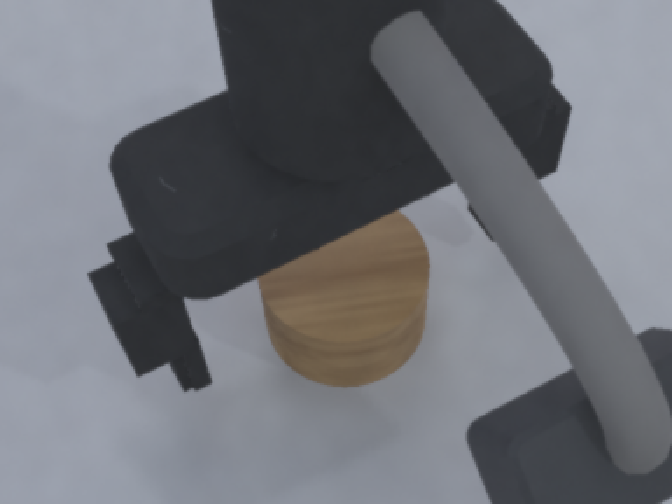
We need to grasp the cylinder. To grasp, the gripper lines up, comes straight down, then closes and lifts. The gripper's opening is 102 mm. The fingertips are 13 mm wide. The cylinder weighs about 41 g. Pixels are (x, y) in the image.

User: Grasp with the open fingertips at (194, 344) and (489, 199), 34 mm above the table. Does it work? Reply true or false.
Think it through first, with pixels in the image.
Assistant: Way in: clear.
Between the pads: nothing. They close 3 mm short of it.
Answer: false
